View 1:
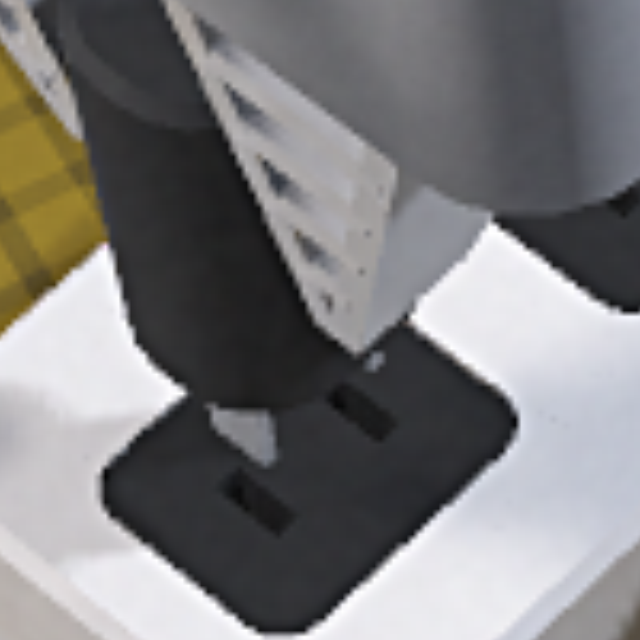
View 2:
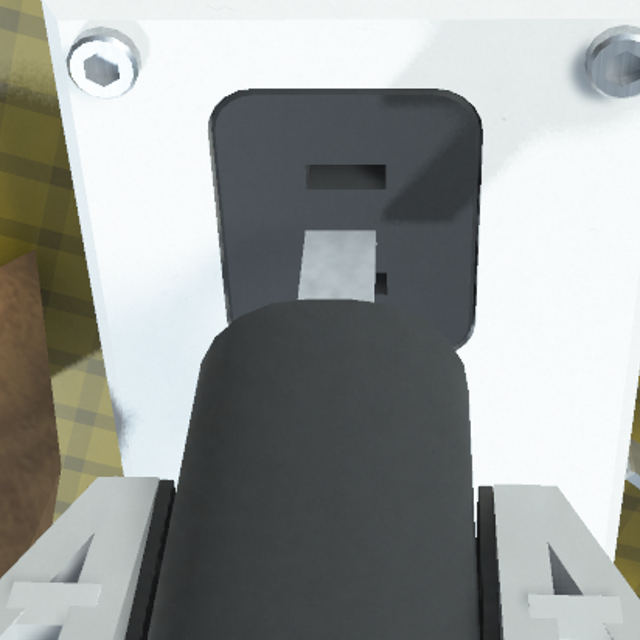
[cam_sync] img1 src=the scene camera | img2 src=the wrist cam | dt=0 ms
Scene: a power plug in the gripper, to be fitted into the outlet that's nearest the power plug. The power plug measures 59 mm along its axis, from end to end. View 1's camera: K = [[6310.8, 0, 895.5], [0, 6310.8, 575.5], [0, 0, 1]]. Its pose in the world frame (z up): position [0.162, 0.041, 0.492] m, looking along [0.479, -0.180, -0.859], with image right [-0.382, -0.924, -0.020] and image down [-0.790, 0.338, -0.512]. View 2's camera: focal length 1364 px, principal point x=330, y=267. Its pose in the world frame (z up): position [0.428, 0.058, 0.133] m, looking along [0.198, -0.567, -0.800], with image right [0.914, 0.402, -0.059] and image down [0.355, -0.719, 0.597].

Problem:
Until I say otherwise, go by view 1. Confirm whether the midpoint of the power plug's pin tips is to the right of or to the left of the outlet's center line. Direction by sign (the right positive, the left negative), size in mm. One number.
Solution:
0
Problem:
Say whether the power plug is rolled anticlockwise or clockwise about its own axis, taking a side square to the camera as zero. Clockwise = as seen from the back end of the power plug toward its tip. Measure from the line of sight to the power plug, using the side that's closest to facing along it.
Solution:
Anticlockwise
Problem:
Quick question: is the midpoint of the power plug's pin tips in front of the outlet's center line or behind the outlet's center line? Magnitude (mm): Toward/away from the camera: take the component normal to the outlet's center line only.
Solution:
0 mm
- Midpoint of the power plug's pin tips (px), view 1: x=298, y=396
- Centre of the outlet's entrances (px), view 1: x=308, y=455
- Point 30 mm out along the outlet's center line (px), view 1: x=272, y=265
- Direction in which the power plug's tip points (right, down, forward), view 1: [0.03, 0.52, 0.86]
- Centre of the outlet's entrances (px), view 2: x=347, y=231
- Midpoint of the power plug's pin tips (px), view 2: x=343, y=291
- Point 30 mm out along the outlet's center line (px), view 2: x=329, y=447
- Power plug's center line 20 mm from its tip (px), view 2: x=332, y=442
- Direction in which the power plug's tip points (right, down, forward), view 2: [0.05, -0.60, 0.80]
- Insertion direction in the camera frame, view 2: [0.06, -0.60, 0.80]
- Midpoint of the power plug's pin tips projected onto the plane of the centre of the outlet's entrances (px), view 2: x=348, y=232
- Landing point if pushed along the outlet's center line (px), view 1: x=308, y=453
